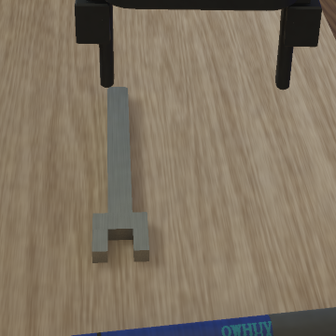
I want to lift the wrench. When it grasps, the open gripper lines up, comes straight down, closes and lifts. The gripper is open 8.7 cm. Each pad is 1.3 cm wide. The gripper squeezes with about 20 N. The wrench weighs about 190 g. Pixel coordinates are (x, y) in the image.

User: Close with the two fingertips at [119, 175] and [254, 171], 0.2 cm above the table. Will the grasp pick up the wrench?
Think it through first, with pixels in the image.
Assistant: Way in: a finger hits the wrench at [117, 165].
Answer: No
